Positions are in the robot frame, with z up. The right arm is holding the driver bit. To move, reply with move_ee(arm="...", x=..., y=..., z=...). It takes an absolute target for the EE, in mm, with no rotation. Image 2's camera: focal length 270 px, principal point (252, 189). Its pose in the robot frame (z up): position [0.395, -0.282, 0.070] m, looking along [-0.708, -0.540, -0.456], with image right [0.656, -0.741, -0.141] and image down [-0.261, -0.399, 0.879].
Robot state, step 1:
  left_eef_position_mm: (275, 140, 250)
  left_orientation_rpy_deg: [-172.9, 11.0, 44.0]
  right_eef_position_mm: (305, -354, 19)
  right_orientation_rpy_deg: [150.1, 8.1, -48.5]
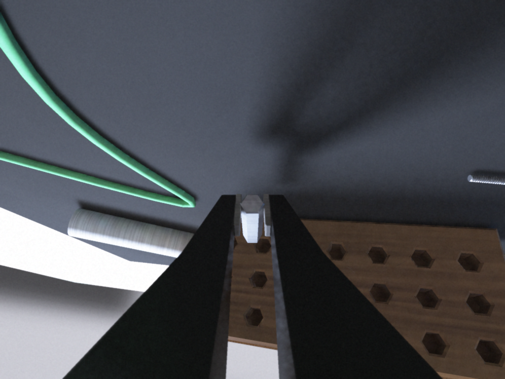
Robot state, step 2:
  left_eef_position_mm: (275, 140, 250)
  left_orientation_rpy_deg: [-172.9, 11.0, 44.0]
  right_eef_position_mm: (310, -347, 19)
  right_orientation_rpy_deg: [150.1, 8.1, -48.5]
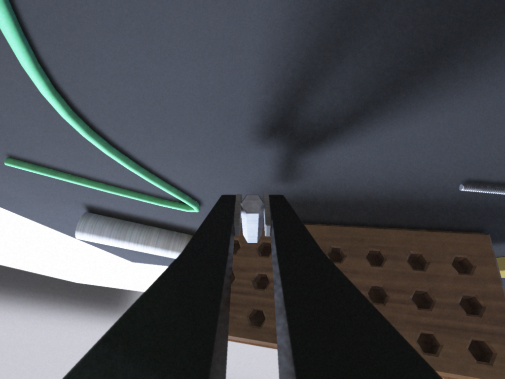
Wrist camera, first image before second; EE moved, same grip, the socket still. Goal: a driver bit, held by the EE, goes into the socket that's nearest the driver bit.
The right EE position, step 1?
(305, -354, 19)
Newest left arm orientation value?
[-172.9, 11.0, 44.0]
